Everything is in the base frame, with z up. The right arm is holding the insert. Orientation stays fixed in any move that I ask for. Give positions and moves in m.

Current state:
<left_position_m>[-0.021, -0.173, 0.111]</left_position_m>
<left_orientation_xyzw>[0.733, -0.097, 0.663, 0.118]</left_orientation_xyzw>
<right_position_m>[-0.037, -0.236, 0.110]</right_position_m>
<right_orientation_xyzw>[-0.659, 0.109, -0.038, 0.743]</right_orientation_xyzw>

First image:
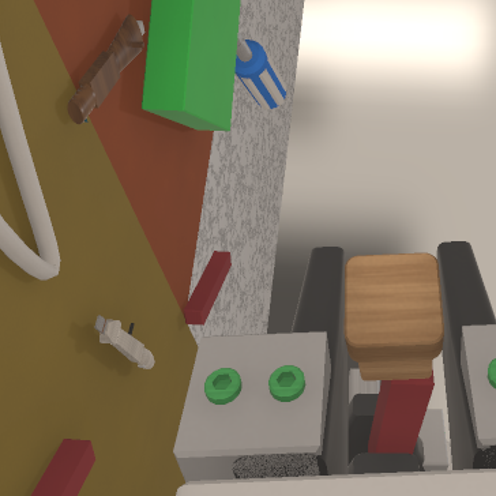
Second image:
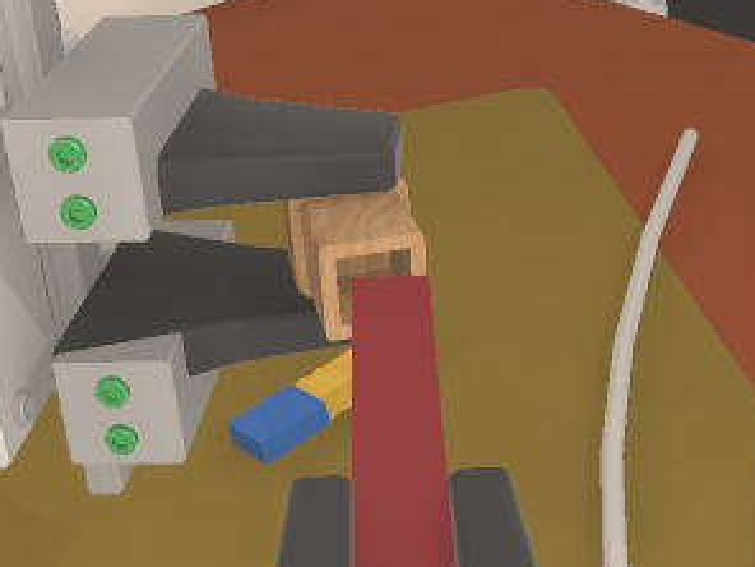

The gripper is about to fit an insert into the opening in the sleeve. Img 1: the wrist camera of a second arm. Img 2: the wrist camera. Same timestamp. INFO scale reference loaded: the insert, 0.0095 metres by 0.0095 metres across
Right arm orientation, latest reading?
[-0.659, 0.109, -0.038, 0.743]
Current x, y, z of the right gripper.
[-0.037, -0.236, 0.110]
